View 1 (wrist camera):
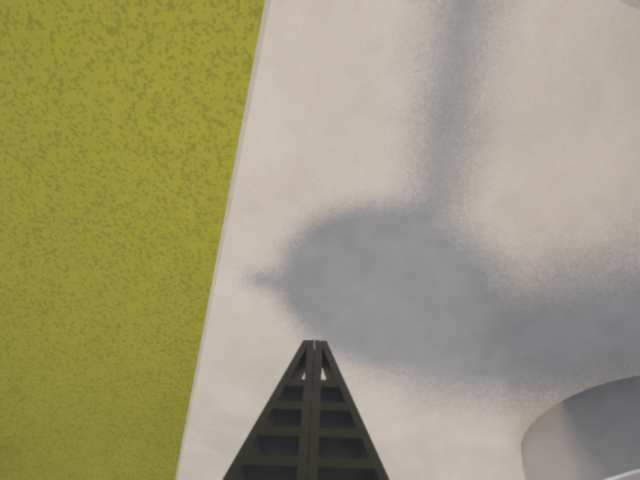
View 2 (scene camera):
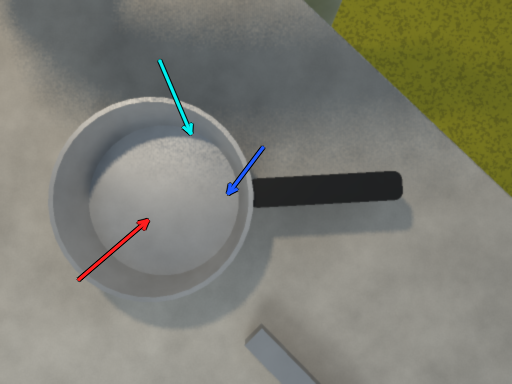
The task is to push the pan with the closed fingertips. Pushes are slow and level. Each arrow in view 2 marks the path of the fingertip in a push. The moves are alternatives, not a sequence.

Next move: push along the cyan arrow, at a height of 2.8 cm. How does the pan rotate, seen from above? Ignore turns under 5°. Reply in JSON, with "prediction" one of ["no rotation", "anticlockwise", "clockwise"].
{"prediction": "clockwise"}

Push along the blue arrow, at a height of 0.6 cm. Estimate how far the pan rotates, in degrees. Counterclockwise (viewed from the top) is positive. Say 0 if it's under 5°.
-11
